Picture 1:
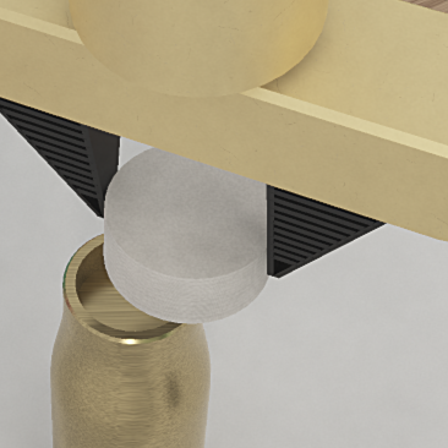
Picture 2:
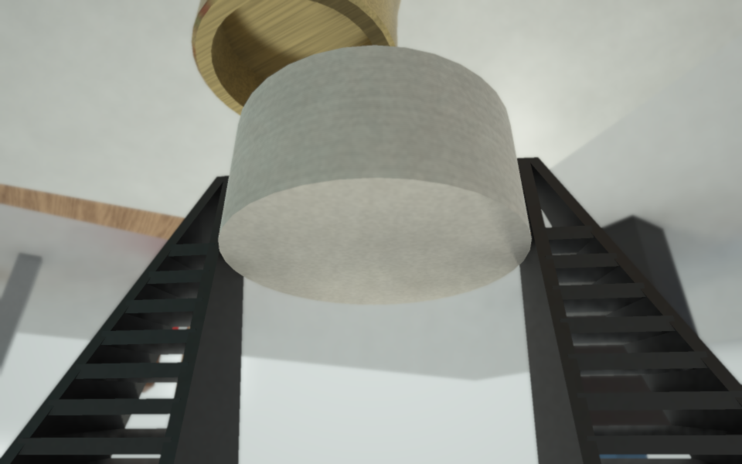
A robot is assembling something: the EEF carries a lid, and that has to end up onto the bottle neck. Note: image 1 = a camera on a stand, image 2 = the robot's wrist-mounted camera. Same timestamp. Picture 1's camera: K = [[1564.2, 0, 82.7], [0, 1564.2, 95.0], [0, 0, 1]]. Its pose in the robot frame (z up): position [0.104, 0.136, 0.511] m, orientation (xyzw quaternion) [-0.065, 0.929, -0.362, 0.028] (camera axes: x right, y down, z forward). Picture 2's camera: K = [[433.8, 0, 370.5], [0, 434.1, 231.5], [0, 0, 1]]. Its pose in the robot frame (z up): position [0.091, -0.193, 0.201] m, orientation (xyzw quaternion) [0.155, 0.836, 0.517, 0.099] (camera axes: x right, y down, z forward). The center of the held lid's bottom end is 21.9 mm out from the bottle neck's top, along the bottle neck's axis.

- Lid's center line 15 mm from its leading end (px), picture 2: [374, 226]
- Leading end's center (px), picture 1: [187, 254]
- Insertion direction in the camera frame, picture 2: [0.00, -0.90, 0.44]
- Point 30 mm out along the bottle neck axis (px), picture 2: [284, 197]
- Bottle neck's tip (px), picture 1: [133, 282]
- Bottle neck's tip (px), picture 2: [297, 73]
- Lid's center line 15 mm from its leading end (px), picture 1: [190, 221]
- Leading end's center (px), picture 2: [373, 153]
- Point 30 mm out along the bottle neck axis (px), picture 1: [135, 220]
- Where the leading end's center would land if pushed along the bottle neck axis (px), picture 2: [374, 65]
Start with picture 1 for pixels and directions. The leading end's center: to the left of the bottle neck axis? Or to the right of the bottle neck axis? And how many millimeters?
15.3 mm right
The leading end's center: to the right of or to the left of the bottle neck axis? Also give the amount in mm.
15.3 mm right
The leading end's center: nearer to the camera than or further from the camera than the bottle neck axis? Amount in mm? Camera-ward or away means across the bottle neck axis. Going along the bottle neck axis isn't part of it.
4.8 mm nearer
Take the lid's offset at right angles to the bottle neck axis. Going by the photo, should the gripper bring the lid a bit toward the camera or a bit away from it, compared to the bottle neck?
A bit away from the camera, 4.8 mm.
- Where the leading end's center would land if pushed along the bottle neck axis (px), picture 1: [184, 298]
